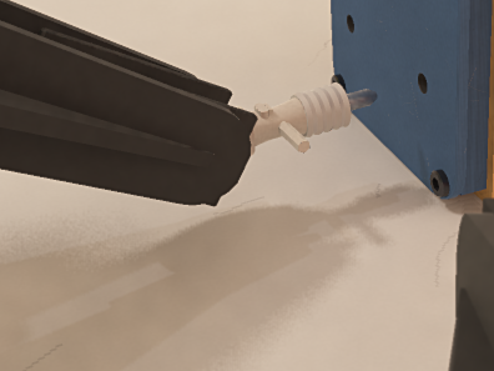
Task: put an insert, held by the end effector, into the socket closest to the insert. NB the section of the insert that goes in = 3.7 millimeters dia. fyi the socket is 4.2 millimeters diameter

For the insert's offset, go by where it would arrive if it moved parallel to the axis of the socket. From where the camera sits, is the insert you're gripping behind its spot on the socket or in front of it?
Behind
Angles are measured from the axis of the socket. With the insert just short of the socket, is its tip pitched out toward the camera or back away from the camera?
Back away from the camera
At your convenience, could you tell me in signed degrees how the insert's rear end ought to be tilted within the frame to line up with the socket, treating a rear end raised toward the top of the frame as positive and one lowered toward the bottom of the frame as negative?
+2°
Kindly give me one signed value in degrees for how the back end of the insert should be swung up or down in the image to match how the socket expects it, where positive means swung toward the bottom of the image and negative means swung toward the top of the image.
-2°
